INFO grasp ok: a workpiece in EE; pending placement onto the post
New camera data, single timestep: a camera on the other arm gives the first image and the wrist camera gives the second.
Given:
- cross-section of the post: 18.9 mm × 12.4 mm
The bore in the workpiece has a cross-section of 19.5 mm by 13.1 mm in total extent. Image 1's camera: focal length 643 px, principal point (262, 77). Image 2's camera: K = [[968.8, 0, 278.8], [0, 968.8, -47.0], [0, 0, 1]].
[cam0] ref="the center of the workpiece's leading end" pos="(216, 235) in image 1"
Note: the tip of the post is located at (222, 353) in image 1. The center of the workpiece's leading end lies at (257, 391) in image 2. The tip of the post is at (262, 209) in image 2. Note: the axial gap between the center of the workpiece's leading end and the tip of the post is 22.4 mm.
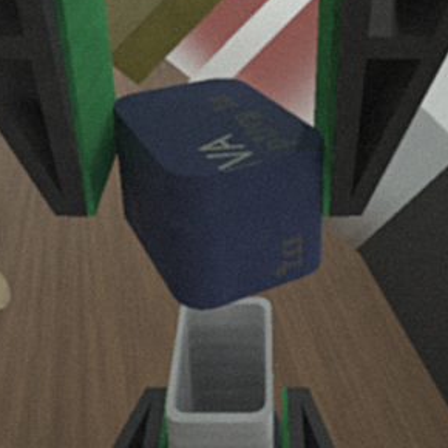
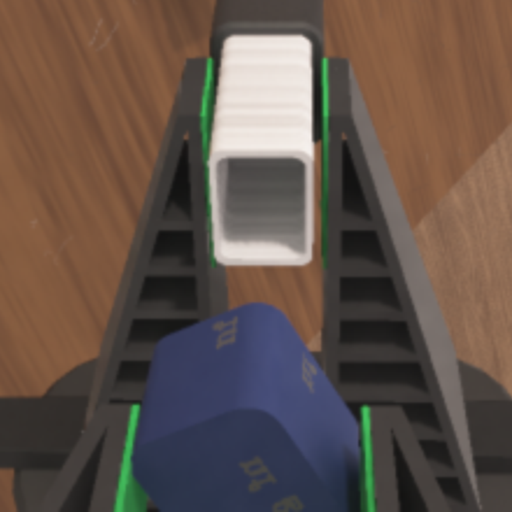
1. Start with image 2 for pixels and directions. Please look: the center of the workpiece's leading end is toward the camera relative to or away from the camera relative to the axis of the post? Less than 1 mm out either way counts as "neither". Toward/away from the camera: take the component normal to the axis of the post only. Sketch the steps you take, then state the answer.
Image 2: leading end at (257, 391), post at (262, 209)
Image 1: leading end at (216, 235), post at (222, 353)
Let g be the gap along the axis, d the offset away from image 2's camera, and s the offset to the right in image 2
s ≈ 0.4 mm
In image 2 it looks 18.4 mm out along the axis: 0.69 g + 0.73 d = 18.4
In image 1 it looks 11.4 mm out along the axis: 0.65 g - 0.75 d - 0.11 s = 11.4
Solving: g = 22.3 mm, d = 4.1 mm
So: away
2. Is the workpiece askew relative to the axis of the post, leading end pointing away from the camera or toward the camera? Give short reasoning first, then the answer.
If it were straight, the workpiece would be seen about 53° from end-on
It's seen about 46° from end-on
Its back end leans 53 - 46 = 7° toward the camera, so its leading end points away from the camera
So: away
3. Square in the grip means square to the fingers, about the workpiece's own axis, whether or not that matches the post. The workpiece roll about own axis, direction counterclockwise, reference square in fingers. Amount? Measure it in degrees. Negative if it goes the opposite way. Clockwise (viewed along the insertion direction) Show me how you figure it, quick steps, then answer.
Across its leading end, its midline runs from (194, 415) to (321, 367)
Square in the fingers, that would run from (184, 390) to (329, 393)
So it's rolled about 28° counterclockwise
So: +28
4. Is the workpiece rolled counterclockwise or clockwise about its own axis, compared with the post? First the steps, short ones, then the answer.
Across its leading end, its midline runs from (194, 415) to (321, 367)
Matched to the post, that would run from (184, 389) to (329, 393)
So it's rolled about 28° counterclockwise
So: counterclockwise
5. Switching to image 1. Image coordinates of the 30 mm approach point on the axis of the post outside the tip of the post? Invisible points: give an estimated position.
(215, 153)
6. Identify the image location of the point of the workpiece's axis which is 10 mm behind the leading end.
(212, 149)
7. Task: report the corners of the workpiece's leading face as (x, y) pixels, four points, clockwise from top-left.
(116, 207), (236, 175), (334, 268), (187, 321)
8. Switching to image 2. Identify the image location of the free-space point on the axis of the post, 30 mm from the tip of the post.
(250, 432)
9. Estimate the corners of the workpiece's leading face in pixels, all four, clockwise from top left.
(141, 344), (271, 291), (368, 437), (244, 482)
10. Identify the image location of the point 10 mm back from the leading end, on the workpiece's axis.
(250, 474)
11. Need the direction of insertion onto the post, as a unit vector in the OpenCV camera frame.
[0.02, -0.48, 0.88]
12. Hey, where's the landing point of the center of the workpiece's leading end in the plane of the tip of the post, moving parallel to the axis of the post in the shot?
(264, 234)
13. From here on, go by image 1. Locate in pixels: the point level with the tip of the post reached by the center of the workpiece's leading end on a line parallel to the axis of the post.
(222, 381)
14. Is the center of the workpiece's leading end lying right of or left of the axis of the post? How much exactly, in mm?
left, 0.2 mm
